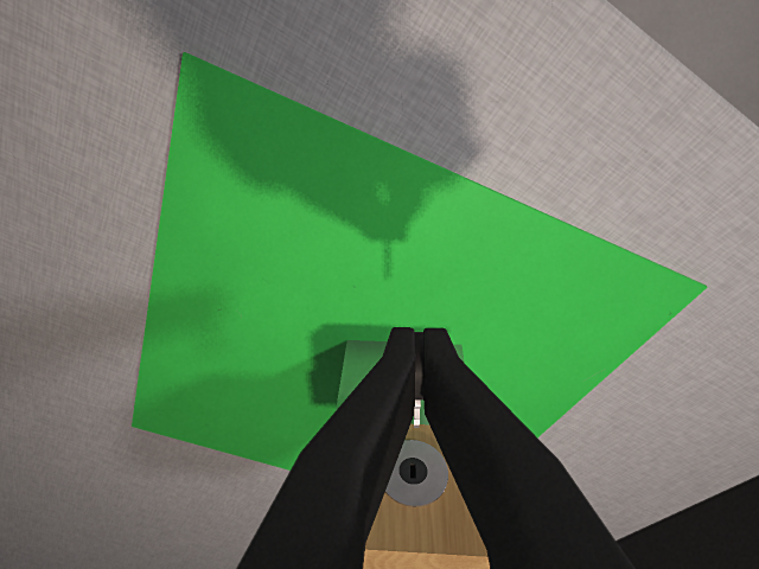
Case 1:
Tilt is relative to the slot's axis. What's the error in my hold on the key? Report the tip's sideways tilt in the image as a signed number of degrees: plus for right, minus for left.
2°
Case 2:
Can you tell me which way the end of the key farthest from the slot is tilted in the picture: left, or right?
Left
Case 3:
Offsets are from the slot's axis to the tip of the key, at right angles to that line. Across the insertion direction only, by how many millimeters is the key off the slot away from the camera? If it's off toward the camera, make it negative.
-2.6 mm
